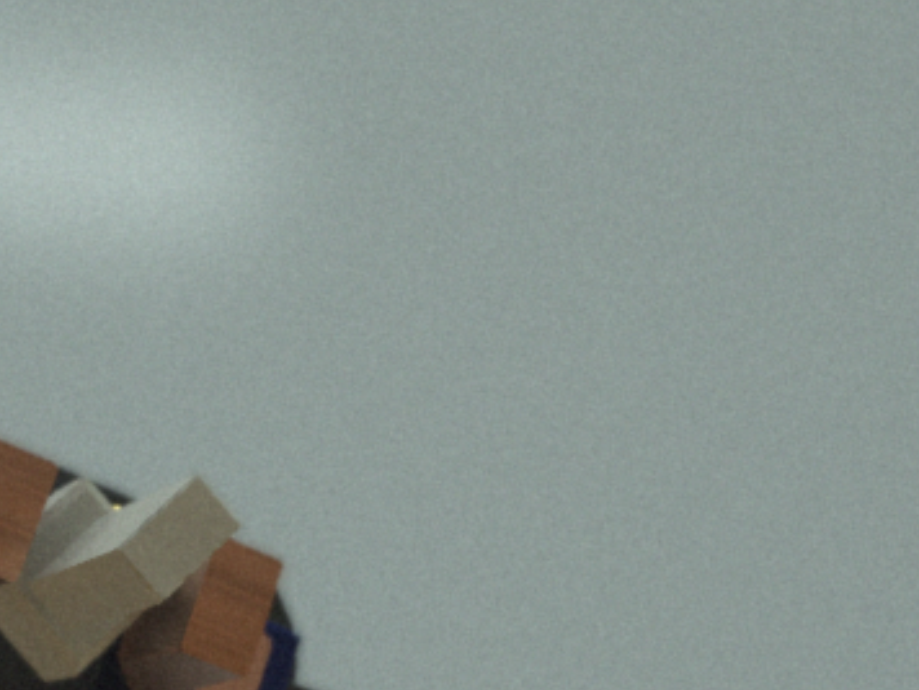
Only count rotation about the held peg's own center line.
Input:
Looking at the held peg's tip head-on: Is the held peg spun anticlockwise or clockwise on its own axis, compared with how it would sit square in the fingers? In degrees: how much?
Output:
Clockwise, 27 deg
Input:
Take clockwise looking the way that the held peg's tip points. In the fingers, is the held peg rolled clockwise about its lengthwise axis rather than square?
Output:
No
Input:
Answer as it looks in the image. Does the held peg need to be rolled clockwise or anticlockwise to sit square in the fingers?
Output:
Anticlockwise
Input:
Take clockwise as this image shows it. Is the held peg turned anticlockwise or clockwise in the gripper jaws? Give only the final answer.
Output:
Clockwise
